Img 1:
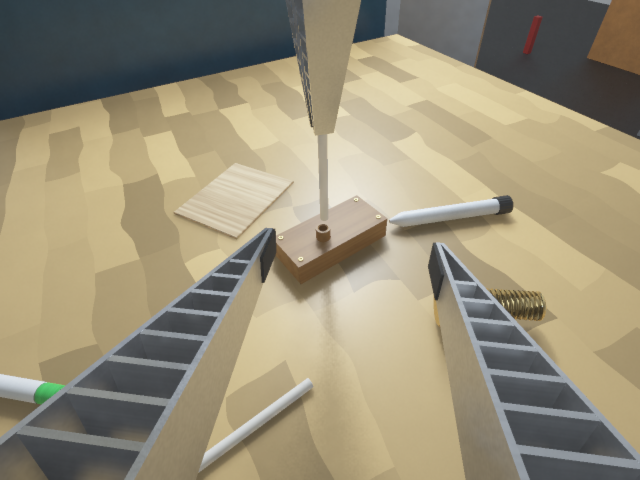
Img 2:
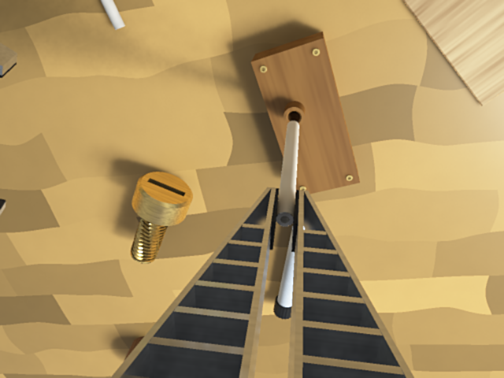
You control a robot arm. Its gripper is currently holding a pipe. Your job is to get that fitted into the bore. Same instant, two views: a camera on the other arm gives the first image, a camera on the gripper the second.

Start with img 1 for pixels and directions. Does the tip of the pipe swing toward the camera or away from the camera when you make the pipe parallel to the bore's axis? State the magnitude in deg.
1° away
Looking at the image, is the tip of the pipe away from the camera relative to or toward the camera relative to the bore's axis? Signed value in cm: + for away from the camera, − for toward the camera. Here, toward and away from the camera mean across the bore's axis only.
0.04
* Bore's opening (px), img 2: (293, 117)
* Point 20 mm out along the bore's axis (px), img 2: (292, 131)
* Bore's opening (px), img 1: (323, 227)
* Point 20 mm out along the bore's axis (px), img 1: (322, 208)
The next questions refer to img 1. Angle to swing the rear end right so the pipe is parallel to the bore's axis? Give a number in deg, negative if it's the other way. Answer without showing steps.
-1
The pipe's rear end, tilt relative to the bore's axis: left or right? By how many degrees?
1° right
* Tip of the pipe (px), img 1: (324, 218)
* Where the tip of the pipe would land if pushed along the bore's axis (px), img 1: (324, 227)
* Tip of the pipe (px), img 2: (293, 126)
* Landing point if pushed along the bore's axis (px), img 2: (293, 119)
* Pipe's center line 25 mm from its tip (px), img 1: (323, 192)
